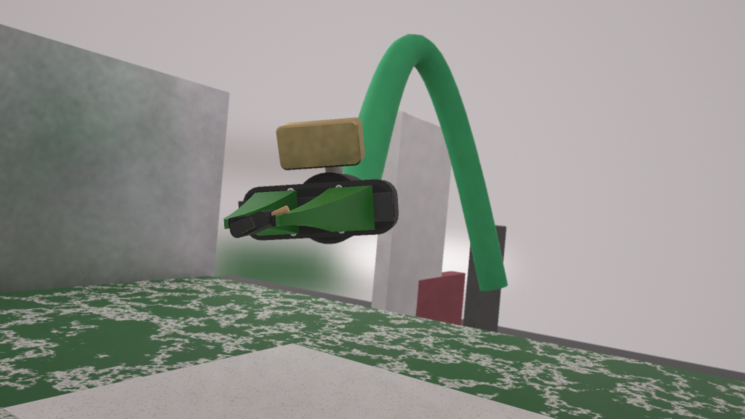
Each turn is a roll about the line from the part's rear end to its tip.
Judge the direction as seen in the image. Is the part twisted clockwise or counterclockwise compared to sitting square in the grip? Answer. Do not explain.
Counterclockwise
